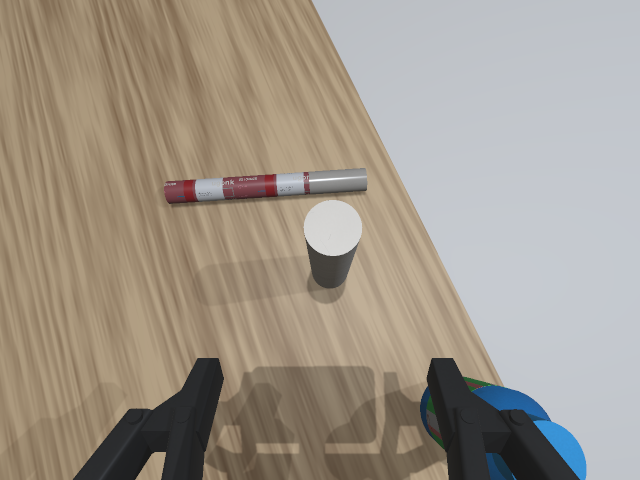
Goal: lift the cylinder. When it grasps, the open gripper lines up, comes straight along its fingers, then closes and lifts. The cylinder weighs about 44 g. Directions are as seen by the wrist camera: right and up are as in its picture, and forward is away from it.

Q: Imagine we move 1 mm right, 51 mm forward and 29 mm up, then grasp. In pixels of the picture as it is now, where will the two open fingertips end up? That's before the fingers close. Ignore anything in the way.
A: (250, 277) and (401, 277)

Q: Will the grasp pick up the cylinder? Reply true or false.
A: false

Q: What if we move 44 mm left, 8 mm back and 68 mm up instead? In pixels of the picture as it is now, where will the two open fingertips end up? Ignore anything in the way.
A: (90, 183) and (310, 182)

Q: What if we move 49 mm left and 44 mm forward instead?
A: (145, 338) and (303, 337)

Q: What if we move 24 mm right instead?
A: (285, 369) and (493, 369)

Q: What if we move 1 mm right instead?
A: (225, 368) and (432, 369)
